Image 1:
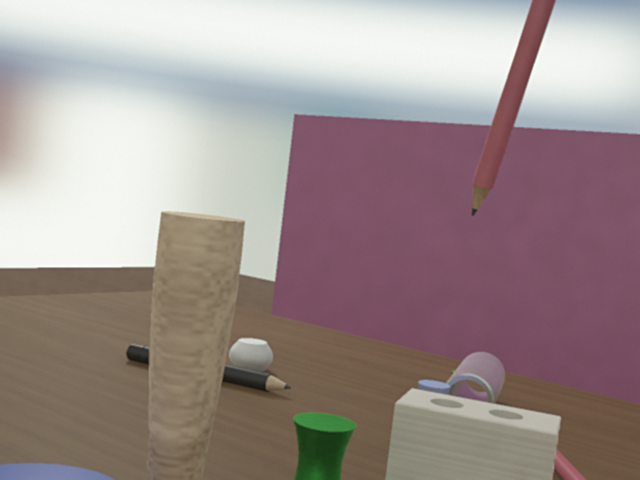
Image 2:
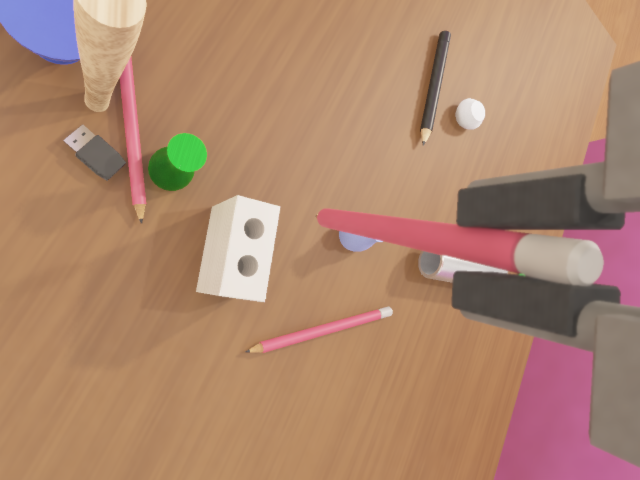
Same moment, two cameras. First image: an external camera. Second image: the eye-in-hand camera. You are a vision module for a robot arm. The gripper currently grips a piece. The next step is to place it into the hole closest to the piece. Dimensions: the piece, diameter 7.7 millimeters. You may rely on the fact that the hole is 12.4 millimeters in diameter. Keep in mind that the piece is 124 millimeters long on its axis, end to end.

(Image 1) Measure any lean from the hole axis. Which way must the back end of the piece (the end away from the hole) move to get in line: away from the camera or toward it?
Away from the camera
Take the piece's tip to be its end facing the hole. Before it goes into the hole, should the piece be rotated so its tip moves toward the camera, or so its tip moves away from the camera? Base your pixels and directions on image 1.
It should be rotated so its tip moves toward the camera.
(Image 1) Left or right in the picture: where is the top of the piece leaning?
Right
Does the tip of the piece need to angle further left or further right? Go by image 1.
Further right
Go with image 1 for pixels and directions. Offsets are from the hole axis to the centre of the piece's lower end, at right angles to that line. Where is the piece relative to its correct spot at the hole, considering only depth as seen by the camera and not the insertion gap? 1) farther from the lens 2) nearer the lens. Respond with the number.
1
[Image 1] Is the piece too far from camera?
Yes
